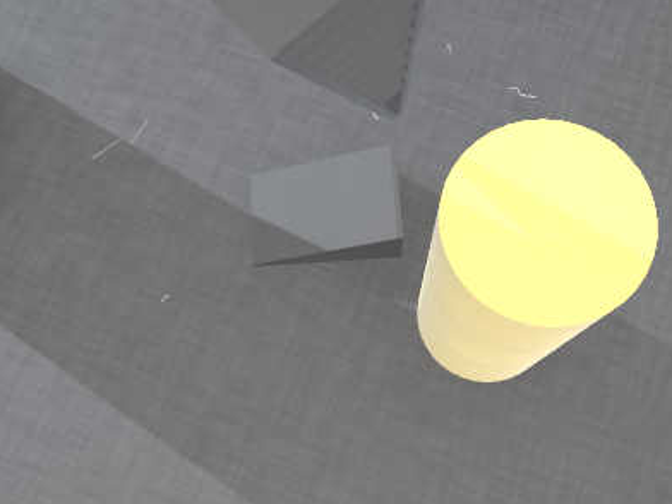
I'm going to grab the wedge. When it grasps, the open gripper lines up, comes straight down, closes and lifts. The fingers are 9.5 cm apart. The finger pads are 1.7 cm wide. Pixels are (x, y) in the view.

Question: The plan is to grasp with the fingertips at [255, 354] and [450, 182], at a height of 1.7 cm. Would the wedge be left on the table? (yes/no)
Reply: yes
